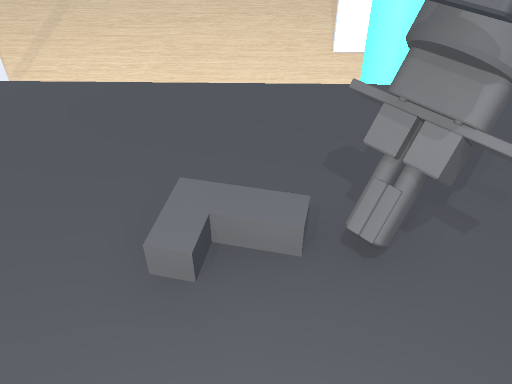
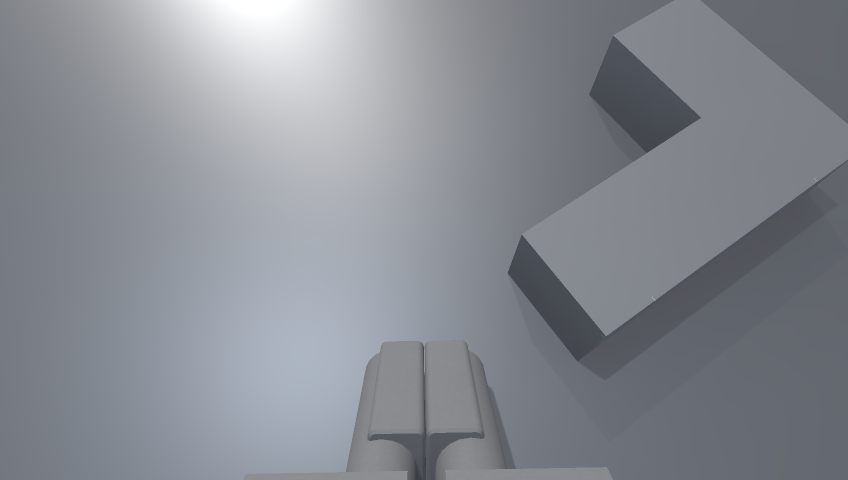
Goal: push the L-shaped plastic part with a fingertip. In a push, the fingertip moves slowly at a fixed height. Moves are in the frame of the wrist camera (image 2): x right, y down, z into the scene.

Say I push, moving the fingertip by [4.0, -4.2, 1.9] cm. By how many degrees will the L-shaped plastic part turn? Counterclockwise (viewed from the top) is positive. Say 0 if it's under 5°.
-7

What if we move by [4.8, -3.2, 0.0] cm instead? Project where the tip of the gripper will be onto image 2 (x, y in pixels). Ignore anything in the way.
[639, 246]

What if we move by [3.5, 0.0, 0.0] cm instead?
[580, 388]
